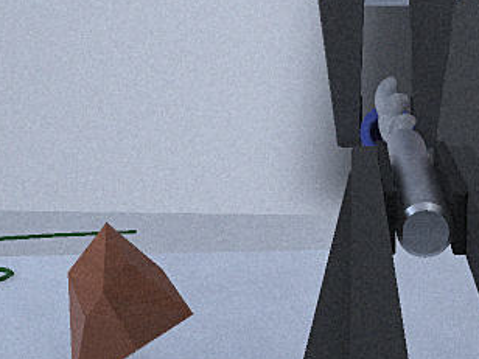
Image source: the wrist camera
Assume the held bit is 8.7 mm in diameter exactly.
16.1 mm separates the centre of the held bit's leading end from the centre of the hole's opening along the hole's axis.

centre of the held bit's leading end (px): [388, 91]
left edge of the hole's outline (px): [370, 132]
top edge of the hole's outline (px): [386, 115]
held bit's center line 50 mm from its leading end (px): [401, 141]
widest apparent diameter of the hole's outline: 34 px
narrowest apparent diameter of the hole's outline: 33 px
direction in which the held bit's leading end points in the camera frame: [0.00, -0.14, 0.99]
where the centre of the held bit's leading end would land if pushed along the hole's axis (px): [388, 96]
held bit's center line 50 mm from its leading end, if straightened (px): [391, 70]
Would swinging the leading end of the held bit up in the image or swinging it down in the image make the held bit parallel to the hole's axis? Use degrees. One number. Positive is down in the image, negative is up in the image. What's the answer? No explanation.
17
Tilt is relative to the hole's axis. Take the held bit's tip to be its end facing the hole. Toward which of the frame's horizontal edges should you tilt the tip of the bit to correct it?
Toward the bottom edge
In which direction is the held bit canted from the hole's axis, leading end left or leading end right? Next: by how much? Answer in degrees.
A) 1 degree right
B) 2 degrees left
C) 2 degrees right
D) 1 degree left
B
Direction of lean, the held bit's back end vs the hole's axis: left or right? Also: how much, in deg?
right, 2 degrees
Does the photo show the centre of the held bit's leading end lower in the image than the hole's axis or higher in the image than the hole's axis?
higher
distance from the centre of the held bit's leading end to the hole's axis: 10.5 mm
